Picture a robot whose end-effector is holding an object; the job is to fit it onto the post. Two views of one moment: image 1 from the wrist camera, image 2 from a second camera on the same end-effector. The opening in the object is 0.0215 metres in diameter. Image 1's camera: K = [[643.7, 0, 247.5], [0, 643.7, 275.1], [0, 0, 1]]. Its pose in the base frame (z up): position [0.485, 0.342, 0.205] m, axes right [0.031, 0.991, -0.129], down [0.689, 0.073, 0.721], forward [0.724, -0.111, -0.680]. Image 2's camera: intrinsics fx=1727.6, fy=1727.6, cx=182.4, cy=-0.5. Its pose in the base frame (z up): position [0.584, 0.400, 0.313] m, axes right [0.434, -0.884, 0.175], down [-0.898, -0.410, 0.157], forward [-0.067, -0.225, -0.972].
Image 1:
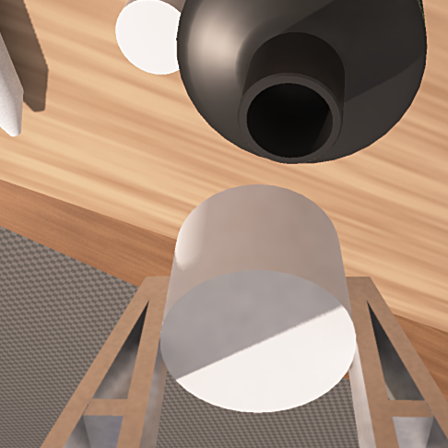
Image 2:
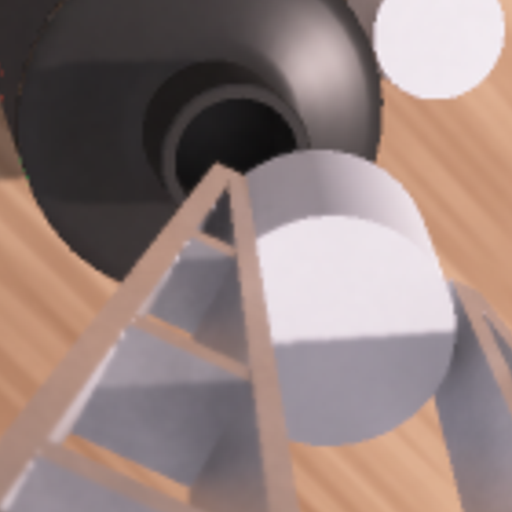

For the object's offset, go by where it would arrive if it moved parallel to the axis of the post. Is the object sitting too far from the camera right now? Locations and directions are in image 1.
No
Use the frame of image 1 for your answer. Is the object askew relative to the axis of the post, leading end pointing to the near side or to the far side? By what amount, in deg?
10° to the far side
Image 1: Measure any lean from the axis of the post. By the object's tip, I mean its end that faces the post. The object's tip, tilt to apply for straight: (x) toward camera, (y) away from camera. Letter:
x
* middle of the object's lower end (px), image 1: [257, 255]
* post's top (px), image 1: [289, 122]
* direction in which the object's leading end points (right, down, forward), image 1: [0.01, -0.61, 0.79]
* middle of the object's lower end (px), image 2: [315, 255]
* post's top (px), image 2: [236, 159]
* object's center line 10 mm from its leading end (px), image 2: [323, 292]
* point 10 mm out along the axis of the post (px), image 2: [253, 179]
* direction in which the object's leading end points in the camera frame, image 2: [0.00, -0.24, 0.97]
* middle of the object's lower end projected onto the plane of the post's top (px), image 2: [244, 169]
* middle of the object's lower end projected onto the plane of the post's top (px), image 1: [281, 118]
